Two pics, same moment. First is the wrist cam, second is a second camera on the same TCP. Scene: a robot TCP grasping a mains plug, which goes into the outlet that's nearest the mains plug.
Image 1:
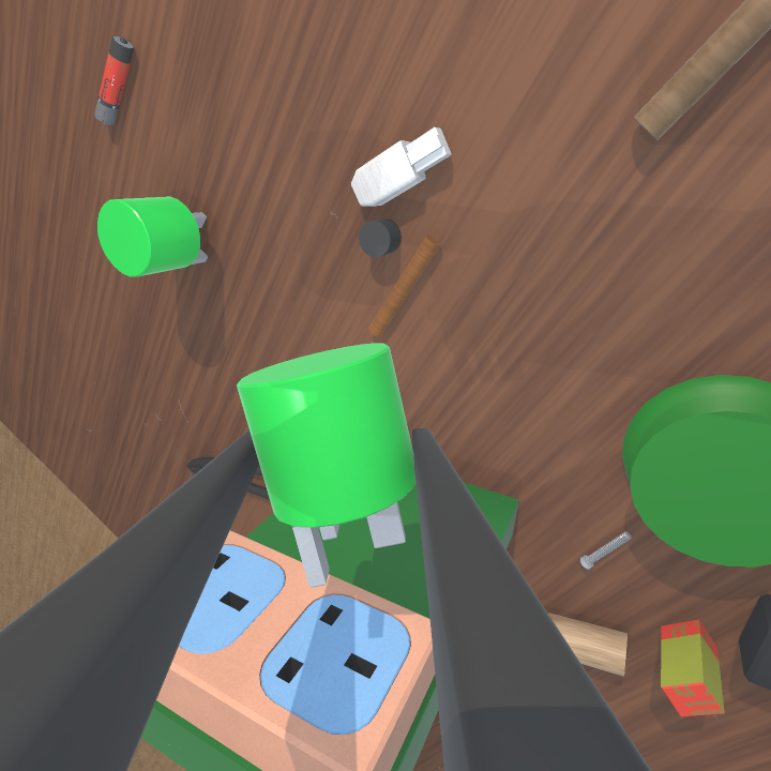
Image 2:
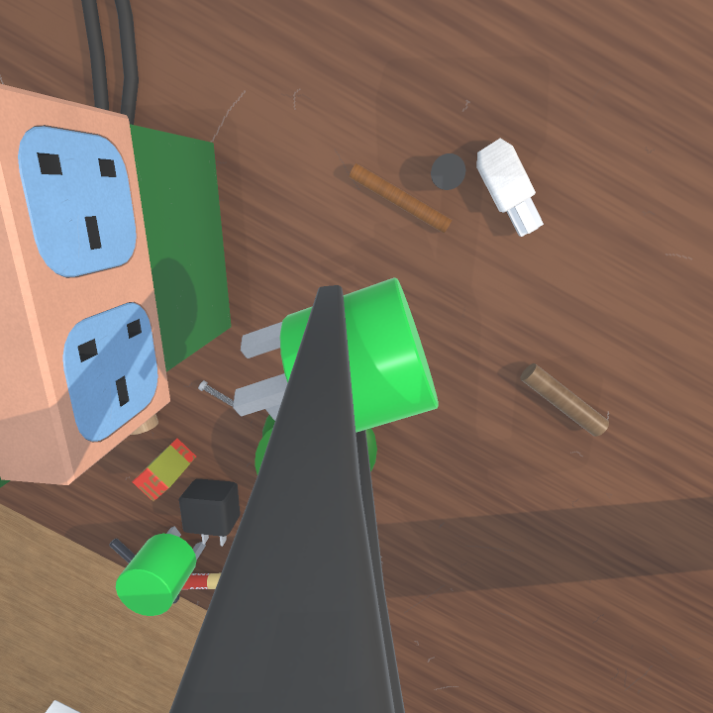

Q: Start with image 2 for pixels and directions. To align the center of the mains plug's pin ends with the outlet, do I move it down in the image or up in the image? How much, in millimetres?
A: 6 mm up
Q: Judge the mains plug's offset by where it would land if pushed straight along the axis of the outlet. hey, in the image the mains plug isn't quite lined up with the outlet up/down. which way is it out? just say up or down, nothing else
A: down
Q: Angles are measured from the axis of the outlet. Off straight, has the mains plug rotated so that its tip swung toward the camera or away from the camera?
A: Away from the camera
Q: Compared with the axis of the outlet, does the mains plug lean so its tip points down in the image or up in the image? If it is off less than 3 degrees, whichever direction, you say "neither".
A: down
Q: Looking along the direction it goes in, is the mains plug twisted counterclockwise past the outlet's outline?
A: Yes.
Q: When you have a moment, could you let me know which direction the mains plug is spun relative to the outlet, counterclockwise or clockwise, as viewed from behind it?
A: Counterclockwise
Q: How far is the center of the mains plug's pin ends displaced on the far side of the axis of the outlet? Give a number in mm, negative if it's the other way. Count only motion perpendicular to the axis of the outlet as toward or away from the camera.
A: 3
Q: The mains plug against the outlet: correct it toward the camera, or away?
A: toward the camera
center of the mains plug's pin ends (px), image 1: (362, 548)
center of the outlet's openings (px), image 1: (338, 654)
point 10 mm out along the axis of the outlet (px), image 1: (339, 630)
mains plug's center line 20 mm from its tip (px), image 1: (343, 476)
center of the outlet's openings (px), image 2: (118, 368)
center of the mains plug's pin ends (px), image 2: (256, 394)
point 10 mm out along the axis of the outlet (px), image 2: (149, 370)
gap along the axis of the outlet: 43 mm
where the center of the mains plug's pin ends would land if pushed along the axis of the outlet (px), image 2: (122, 386)
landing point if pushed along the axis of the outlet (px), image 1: (356, 663)
